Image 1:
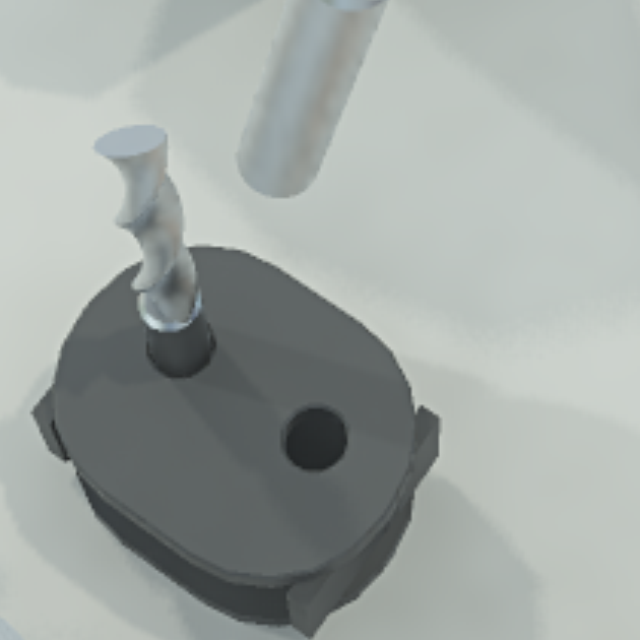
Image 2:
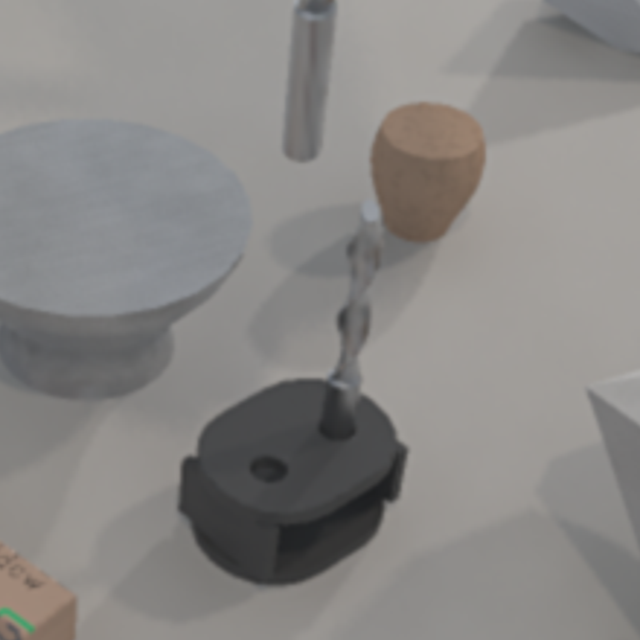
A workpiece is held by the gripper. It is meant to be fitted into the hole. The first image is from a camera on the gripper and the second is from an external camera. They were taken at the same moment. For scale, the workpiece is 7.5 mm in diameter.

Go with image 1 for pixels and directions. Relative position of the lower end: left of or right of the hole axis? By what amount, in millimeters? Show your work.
Lower end at (276, 163), hole at (315, 438)
Gap along the axis ≈ 82.9 mm
Pushed straight in, it lands at (309, 446)
Its miss has a component of 6.5 px left
Scale that way ≈ 8.19 px/mm
Offset = 6.5 / 8.19 = 0.8 mm
Final answer: 0.8 mm left

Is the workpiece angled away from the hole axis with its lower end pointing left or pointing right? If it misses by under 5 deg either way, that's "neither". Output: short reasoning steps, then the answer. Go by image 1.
Lower end at (276, 163)
30 mm back along its center line: (336, 1)
If it were straight, that would be at (258, 2)
The difference has a component of 77.8 px right
At about 12.83 px/mm, that's 77.8 / 12.83 = 6.1 mm
Its top leans asin(6.1 / 30) = 12° that way, so its lower end points left
Final answer: Left

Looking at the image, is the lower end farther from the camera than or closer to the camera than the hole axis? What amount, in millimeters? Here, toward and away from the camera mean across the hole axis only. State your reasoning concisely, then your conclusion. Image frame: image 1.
Image 1: lower end at (276, 163), hole at (315, 438)
Image 2: lower end at (301, 150), hole at (268, 468)
Let g be the gap along the axis, d the offset away from image 1's camera, and s the offset to the right in image 1
s ≈ -0.8 mm
In image 1 it looks 24.2 mm out along the axis: 0.3 g + 0.95 d = 24.2
In image 2 it looks 59.5 mm out along the axis: 0.71 g - 0.7 s = 59.5
Solving: g = 83.0 mm, d = -0.7 mm
Final answer: 0.7 mm closer
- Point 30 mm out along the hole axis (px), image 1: (306, 354)
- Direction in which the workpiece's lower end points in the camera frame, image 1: [-0.24, 0.53, 0.81]
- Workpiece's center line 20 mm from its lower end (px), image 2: (309, 71)
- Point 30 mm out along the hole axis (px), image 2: (280, 365)
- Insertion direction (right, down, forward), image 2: [0.01, 0.74, 0.67]
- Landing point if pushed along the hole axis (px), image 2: (264, 465)
